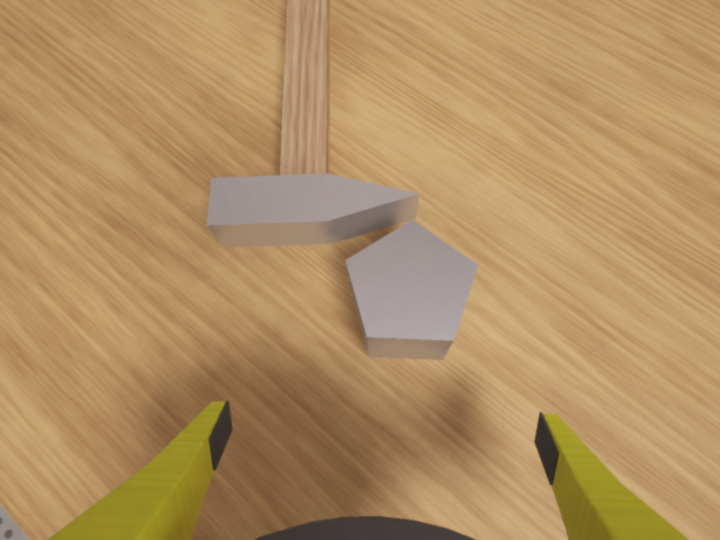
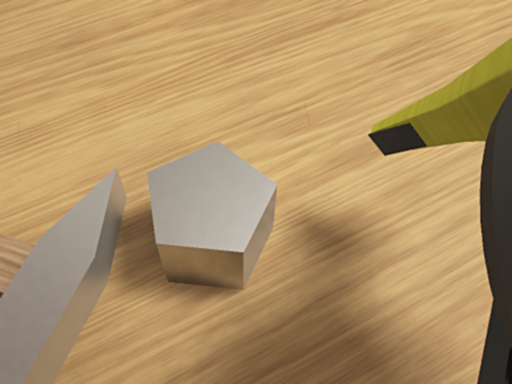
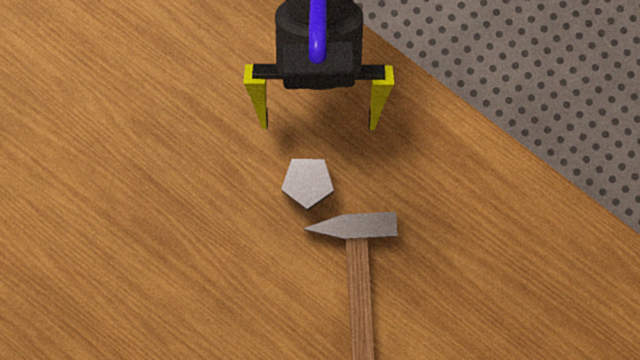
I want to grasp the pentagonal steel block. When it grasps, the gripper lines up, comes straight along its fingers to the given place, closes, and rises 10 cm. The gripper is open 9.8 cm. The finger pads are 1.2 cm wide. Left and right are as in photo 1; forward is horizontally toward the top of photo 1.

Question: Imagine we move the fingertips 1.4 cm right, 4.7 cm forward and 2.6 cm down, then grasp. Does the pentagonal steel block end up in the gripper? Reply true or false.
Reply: true

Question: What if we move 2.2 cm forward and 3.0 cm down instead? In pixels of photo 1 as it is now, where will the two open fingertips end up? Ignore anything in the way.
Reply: [256, 363] and [507, 372]
